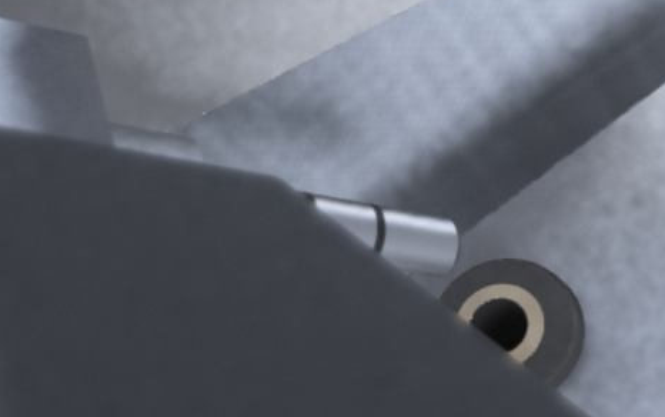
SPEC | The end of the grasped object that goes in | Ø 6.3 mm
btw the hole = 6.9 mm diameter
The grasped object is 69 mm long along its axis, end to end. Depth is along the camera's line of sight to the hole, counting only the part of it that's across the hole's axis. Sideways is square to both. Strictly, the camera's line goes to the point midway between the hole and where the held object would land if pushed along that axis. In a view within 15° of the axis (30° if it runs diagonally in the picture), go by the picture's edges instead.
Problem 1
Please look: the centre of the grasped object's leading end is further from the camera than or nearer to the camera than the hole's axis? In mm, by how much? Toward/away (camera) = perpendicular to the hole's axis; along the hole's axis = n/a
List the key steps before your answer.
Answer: Tip at (448, 248), hole at (498, 326)
Gap along the axis ≈ 15.7 mm
Pushed straight in, it lands at (519, 308)
Its miss has a component of 3.2 px nearer to the camera
Scale that way ≈ 8.24 px/mm
Offset = 3.2 / 8.24 = 0.4 mm
So: 0.4 mm nearer
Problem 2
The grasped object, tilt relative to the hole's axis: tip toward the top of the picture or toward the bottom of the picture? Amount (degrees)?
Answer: 27° up
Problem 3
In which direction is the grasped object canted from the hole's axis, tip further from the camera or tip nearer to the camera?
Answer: Nearer
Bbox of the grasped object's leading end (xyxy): [436, 227, 460, 269]
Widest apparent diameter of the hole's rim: 61 px
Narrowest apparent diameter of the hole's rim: 56 px
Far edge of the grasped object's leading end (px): (438, 237)
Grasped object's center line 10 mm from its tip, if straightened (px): (397, 205)
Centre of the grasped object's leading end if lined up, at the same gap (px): (425, 267)
